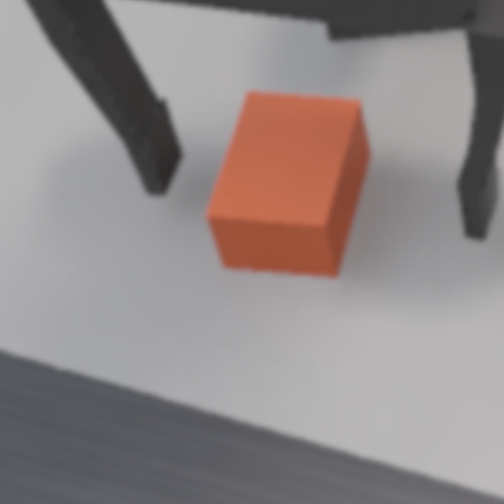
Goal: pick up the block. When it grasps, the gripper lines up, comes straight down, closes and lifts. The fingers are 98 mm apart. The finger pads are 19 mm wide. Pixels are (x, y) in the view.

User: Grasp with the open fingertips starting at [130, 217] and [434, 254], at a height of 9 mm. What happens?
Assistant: It's held firmly, and lifts cleanly.
